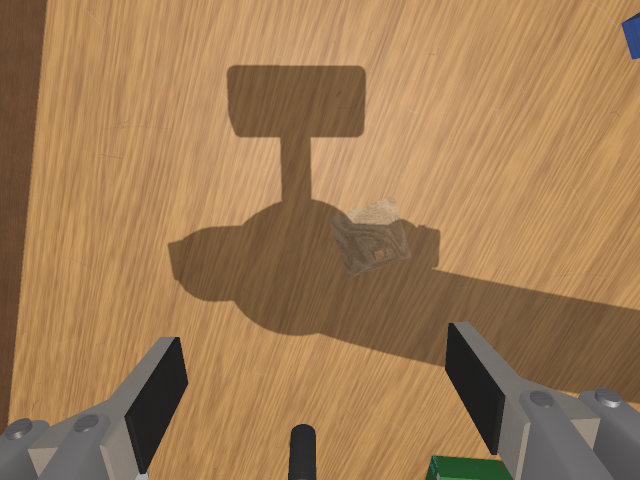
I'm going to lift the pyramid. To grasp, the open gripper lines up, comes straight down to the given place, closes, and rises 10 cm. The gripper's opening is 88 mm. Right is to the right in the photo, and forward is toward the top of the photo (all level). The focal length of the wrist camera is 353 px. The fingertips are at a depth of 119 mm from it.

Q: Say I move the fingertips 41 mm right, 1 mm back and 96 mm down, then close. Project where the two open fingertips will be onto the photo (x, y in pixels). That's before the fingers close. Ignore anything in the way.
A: [309, 259] and [456, 251]

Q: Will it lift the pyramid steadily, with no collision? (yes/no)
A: no
